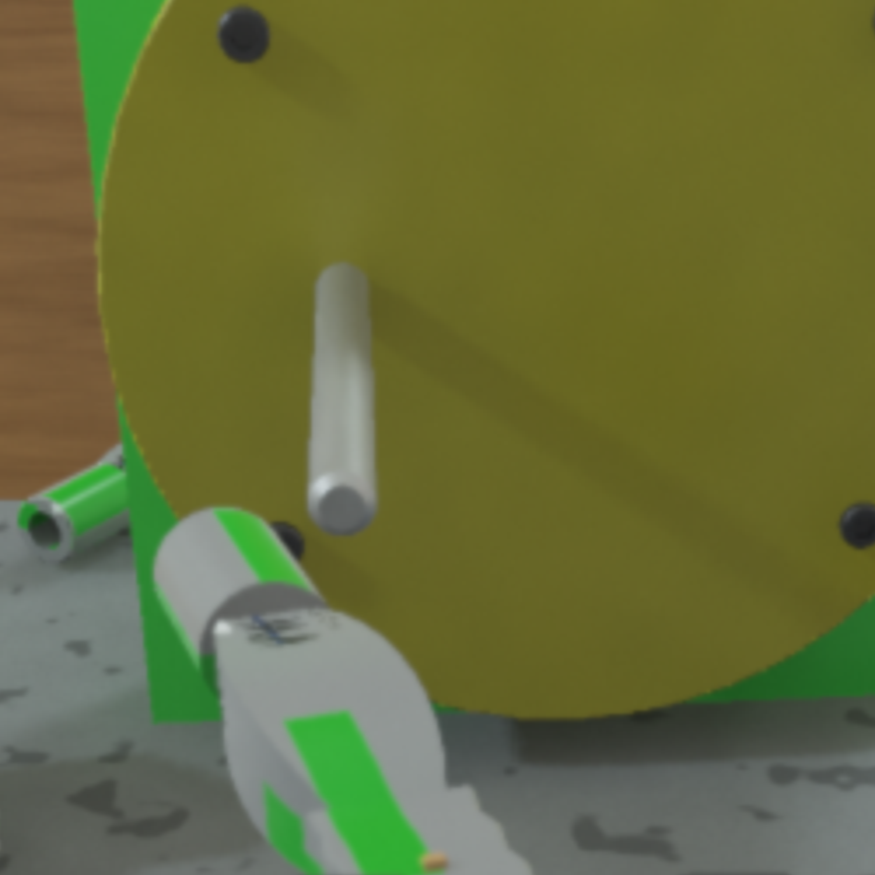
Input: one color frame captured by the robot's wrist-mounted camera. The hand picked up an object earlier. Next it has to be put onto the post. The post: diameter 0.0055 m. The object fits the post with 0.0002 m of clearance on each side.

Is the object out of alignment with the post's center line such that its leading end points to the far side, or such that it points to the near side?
Far side
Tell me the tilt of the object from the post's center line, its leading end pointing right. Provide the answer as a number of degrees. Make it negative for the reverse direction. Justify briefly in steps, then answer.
Leading end at (219, 570)
30 mm back along its center line: (322, 730)
If it were straight, that would be at (196, 749)
The difference has a component of 124.5 px right
At about 15.83 px/mm, that's 124.5 / 15.83 = 7.9 mm
Its tail end leans asin(7.9 / 30) = 15° that way, so its leading end points left
=> -15
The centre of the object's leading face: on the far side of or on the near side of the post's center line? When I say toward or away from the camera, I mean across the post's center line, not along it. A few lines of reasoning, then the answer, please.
Leading end at (219, 570), post at (342, 507)
Gap along the axis ≈ 11.5 mm
Pushed straight on, it lands at (226, 515)
Its miss has a component of 18.6 px to the far side
Scale that way ≈ 11.96 px/mm
Offset = 18.6 / 11.96 = 1.6 mm
=> Far side
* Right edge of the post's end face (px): (365, 509)
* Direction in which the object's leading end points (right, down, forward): [-0.33, -0.48, 0.81]
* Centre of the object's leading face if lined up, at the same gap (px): (342, 561)
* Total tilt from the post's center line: 15°
